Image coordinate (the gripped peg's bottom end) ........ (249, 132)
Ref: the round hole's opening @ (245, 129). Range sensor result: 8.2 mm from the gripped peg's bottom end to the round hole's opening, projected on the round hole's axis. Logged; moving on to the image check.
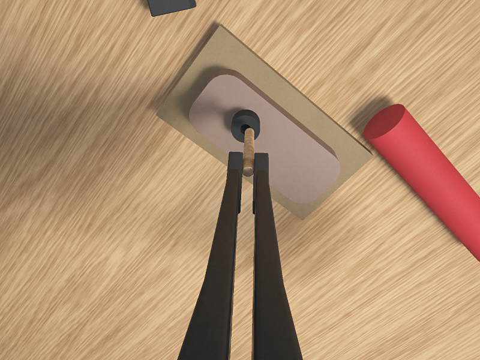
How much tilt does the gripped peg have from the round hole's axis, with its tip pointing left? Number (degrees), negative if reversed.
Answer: 0

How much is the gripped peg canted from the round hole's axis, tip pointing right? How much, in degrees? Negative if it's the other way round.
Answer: 0

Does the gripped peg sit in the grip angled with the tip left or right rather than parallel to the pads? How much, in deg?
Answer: 0 degrees

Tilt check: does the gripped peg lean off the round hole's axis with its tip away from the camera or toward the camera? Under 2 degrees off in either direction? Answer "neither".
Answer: neither

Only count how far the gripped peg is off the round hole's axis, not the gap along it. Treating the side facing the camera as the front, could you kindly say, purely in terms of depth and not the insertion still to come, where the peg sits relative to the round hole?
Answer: In front of it
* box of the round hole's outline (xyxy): [240, 124, 250, 134]
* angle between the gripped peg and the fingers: 18 degrees
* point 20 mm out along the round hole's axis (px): (244, 146)
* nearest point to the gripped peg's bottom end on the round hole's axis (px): (245, 135)
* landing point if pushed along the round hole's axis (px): (249, 126)
